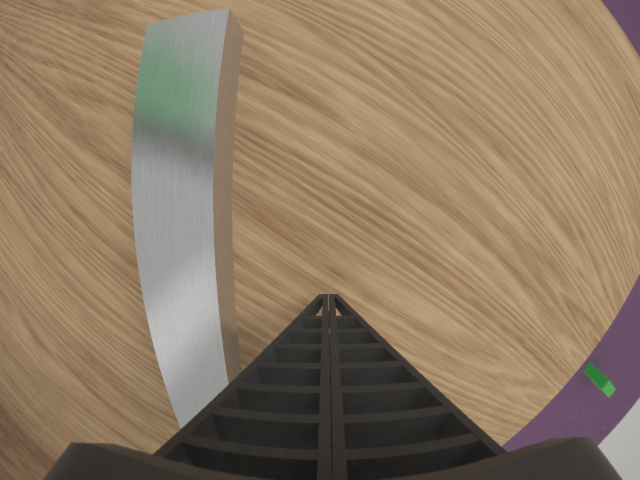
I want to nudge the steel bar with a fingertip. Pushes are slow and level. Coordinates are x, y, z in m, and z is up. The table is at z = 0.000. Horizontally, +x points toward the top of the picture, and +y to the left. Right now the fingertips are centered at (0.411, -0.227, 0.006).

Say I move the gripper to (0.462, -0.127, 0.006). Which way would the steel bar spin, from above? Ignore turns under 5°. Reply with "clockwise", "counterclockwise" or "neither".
counterclockwise

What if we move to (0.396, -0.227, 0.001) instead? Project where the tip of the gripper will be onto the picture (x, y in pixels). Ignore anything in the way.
(328, 321)
